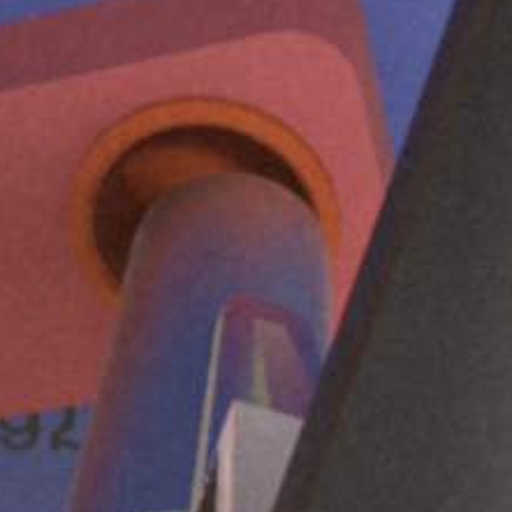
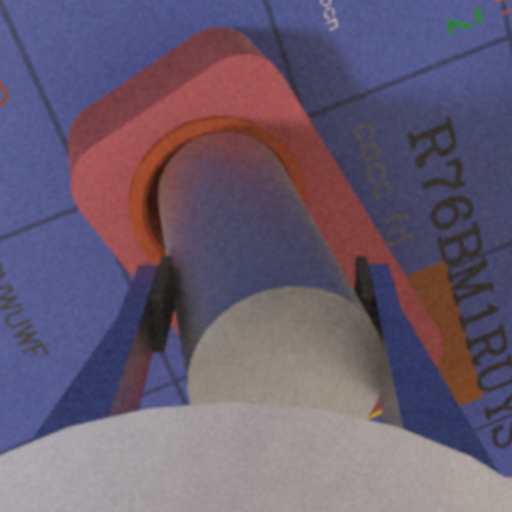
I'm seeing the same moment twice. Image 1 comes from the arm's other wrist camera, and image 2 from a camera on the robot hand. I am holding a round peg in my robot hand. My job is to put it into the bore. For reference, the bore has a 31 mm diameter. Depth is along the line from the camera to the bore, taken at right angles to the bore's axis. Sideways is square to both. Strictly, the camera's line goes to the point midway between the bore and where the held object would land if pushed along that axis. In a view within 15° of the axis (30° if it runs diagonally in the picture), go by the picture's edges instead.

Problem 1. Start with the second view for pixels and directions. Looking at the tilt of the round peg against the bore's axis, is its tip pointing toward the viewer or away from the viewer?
Away

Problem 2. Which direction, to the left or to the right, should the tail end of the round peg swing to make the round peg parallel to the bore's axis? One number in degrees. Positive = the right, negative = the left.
2

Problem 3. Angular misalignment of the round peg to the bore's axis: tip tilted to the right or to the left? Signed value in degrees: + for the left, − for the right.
-2

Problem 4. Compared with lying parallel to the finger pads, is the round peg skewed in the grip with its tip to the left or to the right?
Left

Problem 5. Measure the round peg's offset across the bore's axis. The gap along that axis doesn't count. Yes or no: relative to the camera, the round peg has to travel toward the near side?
No

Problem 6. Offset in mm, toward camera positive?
4.4 mm
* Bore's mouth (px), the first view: (202, 232)
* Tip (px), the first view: (230, 264)
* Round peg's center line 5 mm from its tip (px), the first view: (228, 281)
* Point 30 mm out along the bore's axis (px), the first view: (177, 348)
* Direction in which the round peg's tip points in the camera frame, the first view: [0.04, -0.55, 0.83]
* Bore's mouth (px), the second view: (220, 206)
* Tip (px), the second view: (224, 196)
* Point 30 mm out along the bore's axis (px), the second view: (246, 263)
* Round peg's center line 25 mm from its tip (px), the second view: (240, 241)
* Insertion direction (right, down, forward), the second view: [-0.22, -0.40, 0.89]
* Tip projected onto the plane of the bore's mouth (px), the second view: (219, 185)
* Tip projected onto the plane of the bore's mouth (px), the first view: (234, 241)
